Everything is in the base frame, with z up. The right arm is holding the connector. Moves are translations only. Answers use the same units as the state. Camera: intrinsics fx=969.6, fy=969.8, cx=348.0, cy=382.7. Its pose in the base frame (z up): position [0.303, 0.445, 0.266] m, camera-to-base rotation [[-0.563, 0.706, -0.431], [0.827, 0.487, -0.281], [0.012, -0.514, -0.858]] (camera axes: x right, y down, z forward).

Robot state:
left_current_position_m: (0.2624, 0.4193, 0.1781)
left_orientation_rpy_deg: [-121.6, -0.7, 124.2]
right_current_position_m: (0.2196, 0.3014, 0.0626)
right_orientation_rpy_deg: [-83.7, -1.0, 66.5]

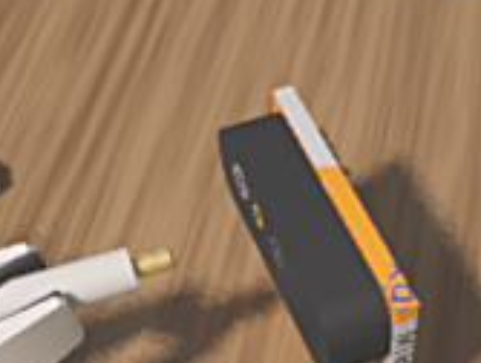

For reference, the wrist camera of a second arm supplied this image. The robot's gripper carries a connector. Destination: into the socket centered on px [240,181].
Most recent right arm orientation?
[-83.7, -1.0, 66.5]
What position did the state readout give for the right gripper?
(0.2196, 0.3014, 0.0626)
